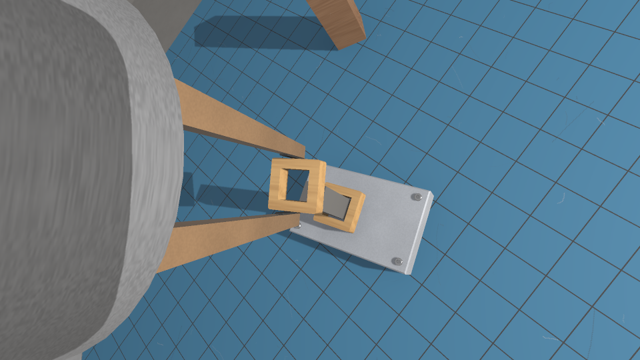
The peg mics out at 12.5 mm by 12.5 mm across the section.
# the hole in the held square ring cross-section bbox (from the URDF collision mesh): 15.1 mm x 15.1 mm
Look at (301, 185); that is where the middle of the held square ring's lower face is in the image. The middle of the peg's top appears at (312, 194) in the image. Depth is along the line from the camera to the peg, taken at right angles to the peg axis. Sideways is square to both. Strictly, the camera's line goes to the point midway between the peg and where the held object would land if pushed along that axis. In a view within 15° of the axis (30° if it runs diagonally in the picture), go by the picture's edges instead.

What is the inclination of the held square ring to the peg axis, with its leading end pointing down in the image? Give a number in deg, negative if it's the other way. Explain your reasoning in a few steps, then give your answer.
Leading end at (301, 185)
10 mm back along its center line: (292, 184)
If it were straight, that would be at (291, 180)
The difference has a component of 3.1 px down in the image
At about 2.14 px/mm, that's 3.1 / 2.14 = 1.4 mm
Its back end leans asin(1.4 / 10) = 8° that way, so its leading end points up in the image
=> -8

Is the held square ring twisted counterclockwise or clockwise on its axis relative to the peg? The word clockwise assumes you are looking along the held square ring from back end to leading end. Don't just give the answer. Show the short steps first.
Across its leading end, its midline runs from (298, 210) to (303, 160)
Matched to the peg, that would run from (294, 209) to (307, 161)
So it's rolled about 11° counterclockwise
=> Counterclockwise

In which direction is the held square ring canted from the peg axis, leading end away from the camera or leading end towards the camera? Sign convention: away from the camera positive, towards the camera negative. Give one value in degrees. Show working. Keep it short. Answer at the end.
Leading end at (301, 185)
10 mm back along its center line: (292, 184)
If it were straight, that would be at (291, 180)
The difference has a component of 2.7 px towards the camera
At about 1.8 px/mm, that's 2.7 / 1.8 = 1.5 mm
Its back end leans asin(1.5 / 10) = 9° that way, so its leading end points away from the camera
=> 9
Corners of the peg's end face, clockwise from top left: (306, 180), (326, 186), (318, 209), (298, 203)
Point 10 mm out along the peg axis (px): (303, 190)
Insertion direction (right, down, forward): [0.42, 0.25, 0.87]
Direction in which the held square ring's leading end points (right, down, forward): [0.35, 0.06, 0.93]
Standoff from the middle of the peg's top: 10.8 mm
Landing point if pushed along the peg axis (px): (310, 190)
